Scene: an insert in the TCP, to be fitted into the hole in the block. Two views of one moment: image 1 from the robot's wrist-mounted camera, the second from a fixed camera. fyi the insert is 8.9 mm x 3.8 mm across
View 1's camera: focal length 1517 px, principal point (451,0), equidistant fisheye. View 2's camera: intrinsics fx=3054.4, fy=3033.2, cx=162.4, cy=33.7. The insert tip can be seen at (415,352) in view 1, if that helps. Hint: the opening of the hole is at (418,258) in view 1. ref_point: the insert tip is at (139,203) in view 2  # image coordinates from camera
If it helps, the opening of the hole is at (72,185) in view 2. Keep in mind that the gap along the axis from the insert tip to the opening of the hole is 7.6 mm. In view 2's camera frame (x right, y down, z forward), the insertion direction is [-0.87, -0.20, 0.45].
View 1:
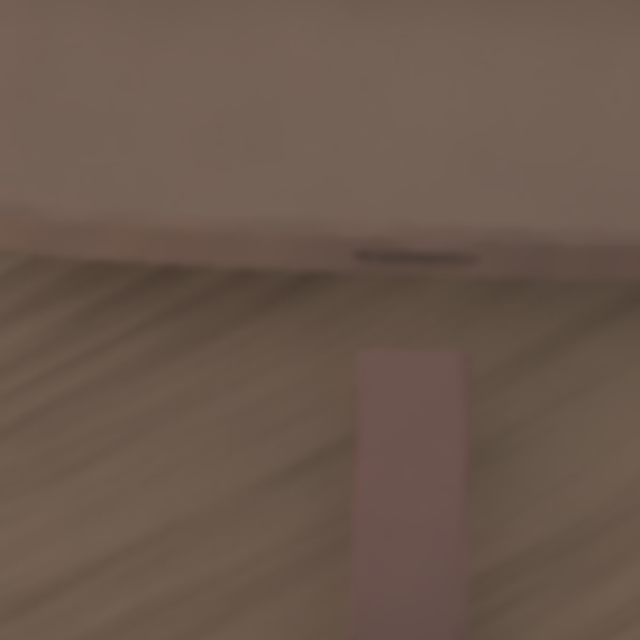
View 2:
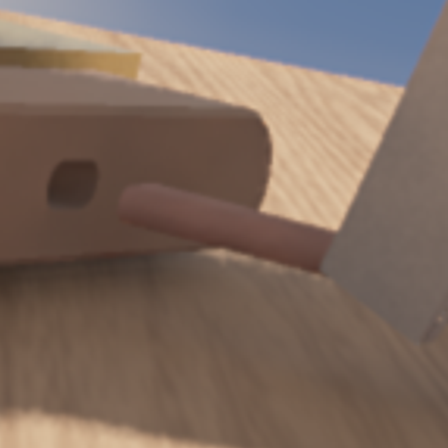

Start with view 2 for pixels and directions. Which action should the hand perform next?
It's lined up and straight, so slide it straight in.
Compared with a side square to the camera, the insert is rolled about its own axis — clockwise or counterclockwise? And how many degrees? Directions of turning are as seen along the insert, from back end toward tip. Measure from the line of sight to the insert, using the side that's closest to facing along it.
7.9° counterclockwise
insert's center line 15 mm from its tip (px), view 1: (410,543)
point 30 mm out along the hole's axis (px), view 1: (405,638)
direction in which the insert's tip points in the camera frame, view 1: [0.02, -0.93, 0.36]
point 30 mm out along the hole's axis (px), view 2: (346,256)
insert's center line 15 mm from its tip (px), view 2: (276,239)
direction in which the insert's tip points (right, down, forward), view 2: [-0.87, -0.20, 0.44]
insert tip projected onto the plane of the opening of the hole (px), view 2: (72,185)
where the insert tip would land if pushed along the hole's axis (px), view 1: (418,258)
